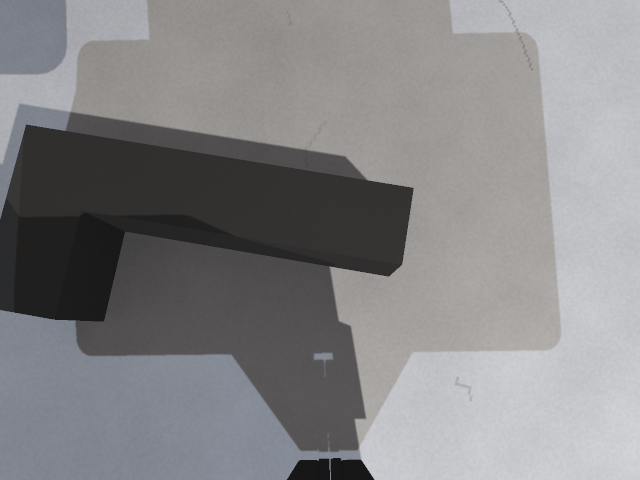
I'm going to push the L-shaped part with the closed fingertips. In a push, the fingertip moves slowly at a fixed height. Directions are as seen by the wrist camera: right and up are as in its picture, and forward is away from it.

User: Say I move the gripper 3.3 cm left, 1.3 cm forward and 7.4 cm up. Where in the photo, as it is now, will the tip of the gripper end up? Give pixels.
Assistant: (188, 129)

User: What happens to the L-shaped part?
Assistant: It slides, and turns counterclockwise by about 40° (seen from above).
